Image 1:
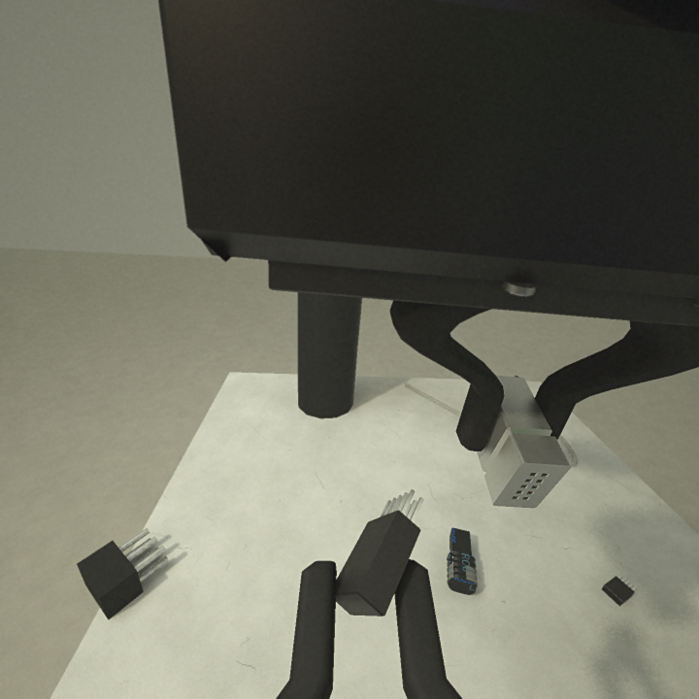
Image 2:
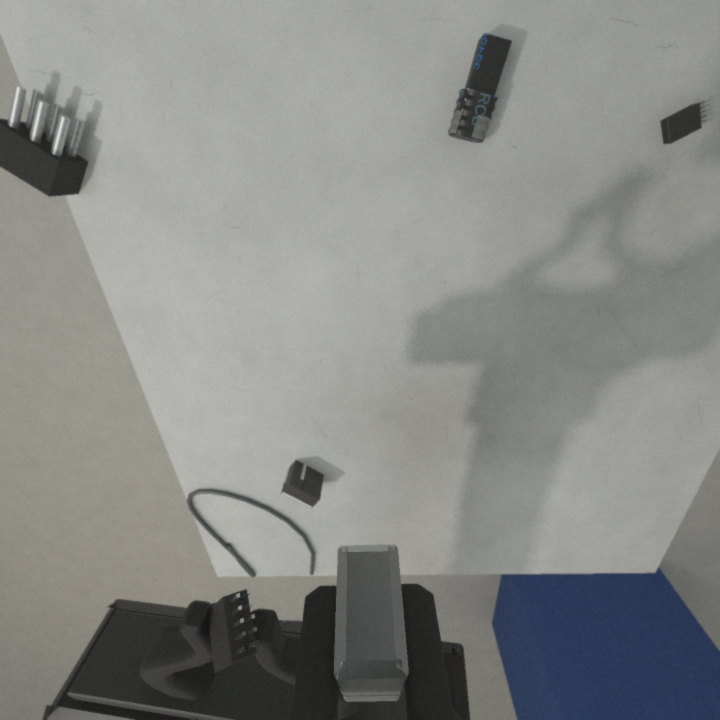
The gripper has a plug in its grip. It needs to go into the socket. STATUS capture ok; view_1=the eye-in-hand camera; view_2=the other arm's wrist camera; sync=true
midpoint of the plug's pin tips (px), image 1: (405, 499)
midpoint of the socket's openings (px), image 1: (529, 487)
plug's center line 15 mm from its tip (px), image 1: (375, 561)
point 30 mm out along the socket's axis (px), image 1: (599, 660)
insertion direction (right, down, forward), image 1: [0.02, -0.63, 0.77]
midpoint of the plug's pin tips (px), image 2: (247, 618)
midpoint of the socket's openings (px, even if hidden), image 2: (370, 641)
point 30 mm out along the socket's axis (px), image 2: (371, 667)
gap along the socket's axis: 2 mm
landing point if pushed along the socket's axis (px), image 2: (245, 615)
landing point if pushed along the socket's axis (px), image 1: (404, 491)
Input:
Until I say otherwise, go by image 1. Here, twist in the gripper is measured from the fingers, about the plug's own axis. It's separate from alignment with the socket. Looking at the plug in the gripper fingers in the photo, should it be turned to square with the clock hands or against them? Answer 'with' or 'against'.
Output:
against
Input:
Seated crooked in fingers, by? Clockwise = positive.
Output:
+31°
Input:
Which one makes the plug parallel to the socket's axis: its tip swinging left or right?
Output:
left
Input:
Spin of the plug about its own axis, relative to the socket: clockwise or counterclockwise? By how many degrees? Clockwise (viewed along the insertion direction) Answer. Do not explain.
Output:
23 degrees clockwise
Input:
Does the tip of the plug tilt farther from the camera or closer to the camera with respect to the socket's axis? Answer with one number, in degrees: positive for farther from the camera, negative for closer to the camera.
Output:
+11
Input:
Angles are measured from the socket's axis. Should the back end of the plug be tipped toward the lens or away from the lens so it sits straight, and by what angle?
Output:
Away from the lens, 11°
